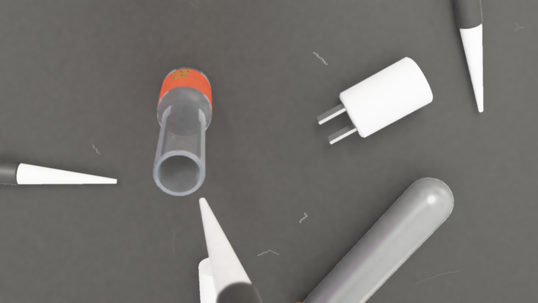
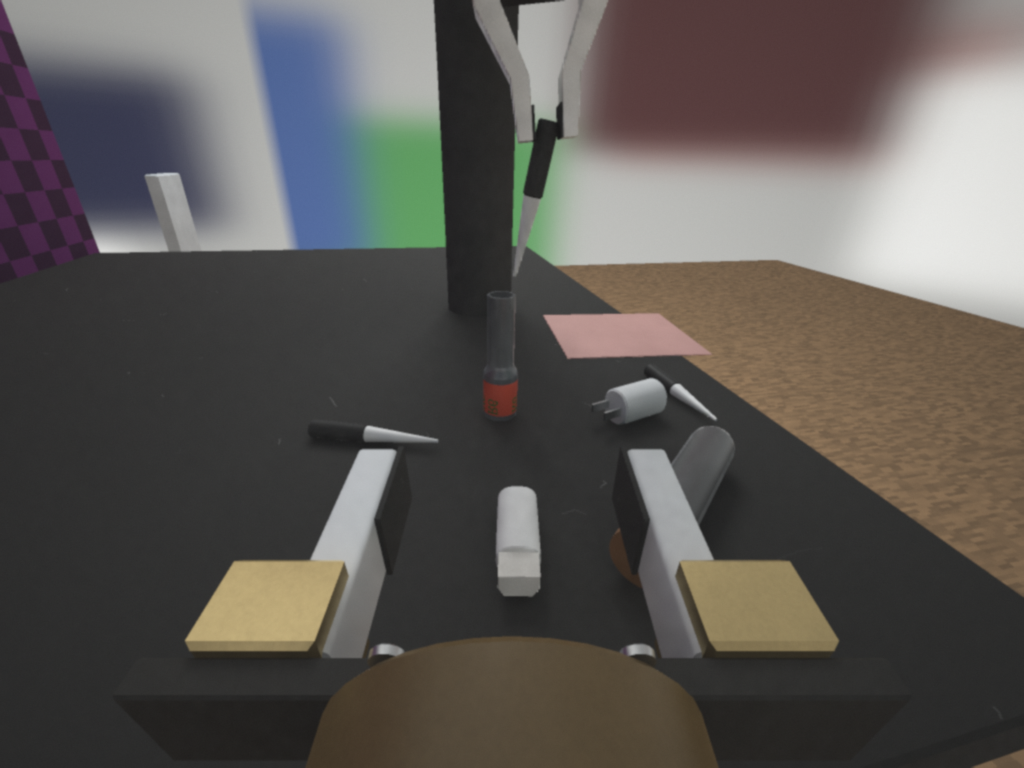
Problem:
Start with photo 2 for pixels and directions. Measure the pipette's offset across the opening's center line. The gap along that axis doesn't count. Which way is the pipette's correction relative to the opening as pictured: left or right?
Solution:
Left

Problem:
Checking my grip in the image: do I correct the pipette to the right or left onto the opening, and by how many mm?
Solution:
Left, 8.1 mm

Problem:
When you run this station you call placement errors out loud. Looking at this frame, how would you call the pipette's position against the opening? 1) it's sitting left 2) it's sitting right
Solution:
2

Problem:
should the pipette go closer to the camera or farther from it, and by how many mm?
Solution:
farther from the camera, 3.6 mm

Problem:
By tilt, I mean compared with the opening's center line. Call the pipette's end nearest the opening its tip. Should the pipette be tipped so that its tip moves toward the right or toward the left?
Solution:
Its tip should move toward the right.

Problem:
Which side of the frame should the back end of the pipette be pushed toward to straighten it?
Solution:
Left

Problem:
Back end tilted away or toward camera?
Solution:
toward
